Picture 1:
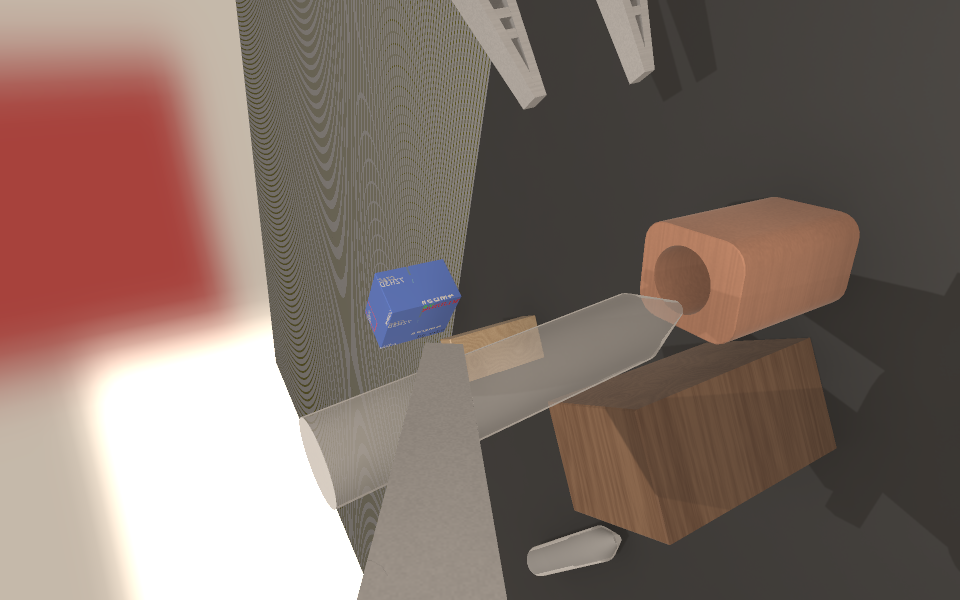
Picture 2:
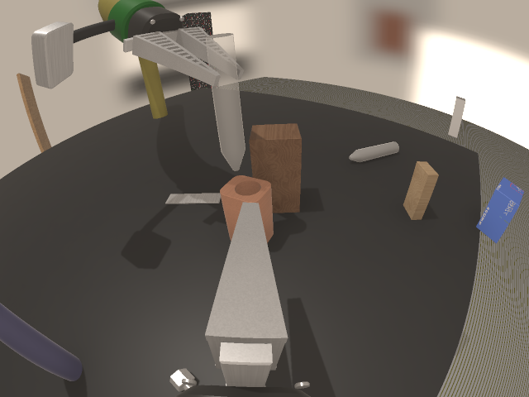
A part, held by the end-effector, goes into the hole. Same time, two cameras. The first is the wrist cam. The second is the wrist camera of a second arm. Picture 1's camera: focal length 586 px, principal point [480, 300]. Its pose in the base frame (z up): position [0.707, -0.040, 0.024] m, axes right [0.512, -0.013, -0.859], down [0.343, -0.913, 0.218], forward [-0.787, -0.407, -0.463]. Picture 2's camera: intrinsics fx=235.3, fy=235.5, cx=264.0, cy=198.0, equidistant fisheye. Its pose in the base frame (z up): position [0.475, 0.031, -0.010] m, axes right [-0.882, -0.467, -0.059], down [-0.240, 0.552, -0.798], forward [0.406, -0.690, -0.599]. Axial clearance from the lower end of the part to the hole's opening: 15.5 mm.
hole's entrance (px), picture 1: [681, 280]
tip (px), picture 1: [676, 308]
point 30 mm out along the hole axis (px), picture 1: [616, 299]
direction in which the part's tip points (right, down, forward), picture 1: [0.83, -0.28, 0.48]
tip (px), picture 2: [236, 169]
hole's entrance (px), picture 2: [247, 187]
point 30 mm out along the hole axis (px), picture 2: [244, 159]
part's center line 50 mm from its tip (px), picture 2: [228, 117]
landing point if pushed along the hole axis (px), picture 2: [238, 183]
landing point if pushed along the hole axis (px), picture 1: [709, 298]

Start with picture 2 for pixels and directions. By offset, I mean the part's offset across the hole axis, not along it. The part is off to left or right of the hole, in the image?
Left

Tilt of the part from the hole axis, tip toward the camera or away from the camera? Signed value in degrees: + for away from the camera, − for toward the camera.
-4

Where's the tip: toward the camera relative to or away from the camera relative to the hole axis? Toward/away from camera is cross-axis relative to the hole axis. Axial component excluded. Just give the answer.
away

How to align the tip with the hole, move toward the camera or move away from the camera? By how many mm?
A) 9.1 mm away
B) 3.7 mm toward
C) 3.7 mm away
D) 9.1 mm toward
D

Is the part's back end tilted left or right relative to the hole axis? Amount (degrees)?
0 degrees
